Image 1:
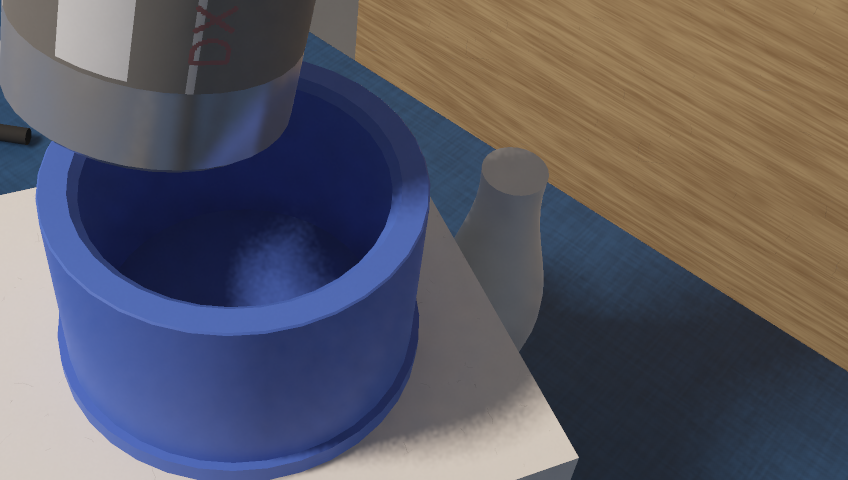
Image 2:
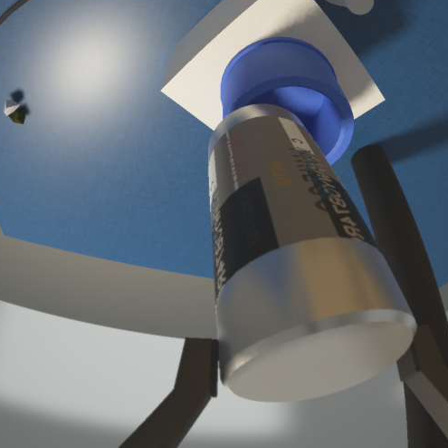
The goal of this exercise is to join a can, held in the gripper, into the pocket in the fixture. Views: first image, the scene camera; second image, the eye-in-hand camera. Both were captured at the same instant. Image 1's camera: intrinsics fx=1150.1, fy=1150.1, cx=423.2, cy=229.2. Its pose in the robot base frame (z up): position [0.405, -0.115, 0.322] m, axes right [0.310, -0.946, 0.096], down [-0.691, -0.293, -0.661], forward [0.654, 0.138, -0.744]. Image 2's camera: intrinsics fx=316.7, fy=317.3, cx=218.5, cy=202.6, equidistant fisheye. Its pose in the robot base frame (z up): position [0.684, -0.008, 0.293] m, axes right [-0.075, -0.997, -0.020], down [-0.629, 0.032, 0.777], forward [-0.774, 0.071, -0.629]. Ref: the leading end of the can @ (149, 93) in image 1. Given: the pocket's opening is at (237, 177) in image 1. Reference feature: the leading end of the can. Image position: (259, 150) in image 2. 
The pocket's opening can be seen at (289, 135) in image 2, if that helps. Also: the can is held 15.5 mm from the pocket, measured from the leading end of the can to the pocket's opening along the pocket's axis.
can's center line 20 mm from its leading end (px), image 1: (160, 7)
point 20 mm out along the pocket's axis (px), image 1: (235, 108)
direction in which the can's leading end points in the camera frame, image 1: [-0.25, 0.77, 0.59]
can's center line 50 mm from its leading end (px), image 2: (276, 204)
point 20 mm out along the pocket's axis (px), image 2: (294, 157)
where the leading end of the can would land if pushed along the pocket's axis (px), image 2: (257, 134)
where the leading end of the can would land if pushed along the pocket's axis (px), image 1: (155, 146)

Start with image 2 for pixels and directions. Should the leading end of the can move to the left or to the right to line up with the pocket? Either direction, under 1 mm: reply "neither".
right

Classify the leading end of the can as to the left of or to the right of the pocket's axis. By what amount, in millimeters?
left, 20 mm

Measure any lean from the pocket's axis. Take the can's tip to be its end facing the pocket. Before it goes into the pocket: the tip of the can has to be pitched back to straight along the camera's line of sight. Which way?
Toward the lens

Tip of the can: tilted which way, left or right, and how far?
7.2° to the left

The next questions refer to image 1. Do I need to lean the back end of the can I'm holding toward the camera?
Yes.

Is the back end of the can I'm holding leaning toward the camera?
No.

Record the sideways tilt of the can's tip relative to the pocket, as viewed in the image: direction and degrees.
Left, 10.7°

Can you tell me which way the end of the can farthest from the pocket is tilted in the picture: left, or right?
Right
